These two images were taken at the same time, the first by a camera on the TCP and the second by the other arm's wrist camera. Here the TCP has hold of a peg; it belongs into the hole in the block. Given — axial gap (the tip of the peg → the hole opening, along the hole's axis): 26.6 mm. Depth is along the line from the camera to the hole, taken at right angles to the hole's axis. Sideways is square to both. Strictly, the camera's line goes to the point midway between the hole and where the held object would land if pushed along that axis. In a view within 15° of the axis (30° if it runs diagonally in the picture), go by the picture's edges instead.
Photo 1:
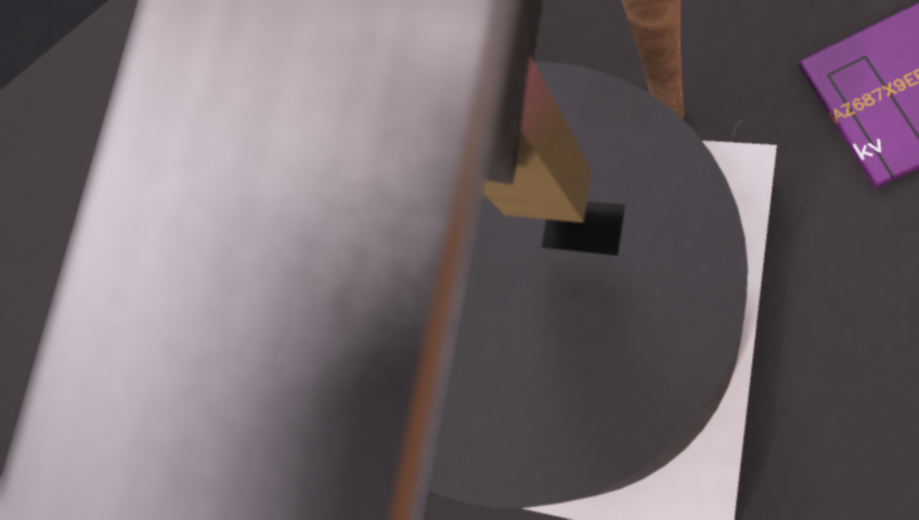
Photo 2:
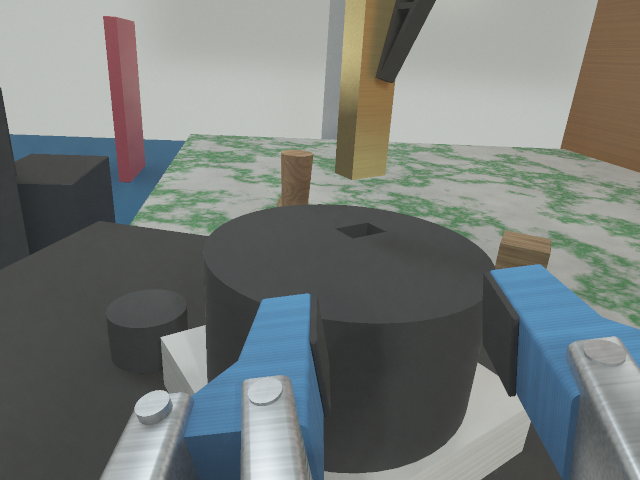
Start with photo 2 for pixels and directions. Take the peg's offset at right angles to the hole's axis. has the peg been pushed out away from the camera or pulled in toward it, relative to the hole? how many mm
pulled in toward the camera, 2.6 mm

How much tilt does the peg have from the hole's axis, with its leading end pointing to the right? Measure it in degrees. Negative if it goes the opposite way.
1

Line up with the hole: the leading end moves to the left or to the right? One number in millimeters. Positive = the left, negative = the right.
-2.8

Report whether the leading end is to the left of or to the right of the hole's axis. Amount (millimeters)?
left, 2.8 mm

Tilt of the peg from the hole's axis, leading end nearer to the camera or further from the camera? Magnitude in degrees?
further, 1°

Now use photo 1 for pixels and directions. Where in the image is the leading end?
(547, 193)

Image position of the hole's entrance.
(583, 226)

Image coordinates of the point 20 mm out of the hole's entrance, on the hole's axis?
(569, 202)

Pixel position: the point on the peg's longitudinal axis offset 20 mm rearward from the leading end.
(525, 163)

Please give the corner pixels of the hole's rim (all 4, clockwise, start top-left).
(549, 197), (625, 204), (617, 256), (541, 247)

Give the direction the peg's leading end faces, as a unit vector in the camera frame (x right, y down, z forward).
[0.32, 0.23, 0.92]

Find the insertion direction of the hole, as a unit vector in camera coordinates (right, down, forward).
[0.30, 0.24, 0.93]

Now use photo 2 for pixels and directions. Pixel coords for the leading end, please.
(360, 174)

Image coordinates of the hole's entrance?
(360, 230)

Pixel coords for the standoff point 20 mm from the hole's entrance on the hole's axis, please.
(365, 187)

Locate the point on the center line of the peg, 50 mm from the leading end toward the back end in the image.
(370, 49)

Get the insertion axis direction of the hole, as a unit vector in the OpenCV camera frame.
[-0.06, 0.93, 0.37]

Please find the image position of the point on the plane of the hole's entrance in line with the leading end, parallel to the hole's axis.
(354, 231)

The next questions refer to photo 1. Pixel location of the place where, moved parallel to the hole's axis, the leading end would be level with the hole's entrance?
(568, 225)

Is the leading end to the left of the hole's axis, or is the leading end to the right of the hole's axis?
left

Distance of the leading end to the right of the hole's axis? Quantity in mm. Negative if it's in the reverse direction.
-3.1

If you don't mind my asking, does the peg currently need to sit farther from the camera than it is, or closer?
closer

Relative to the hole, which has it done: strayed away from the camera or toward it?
away
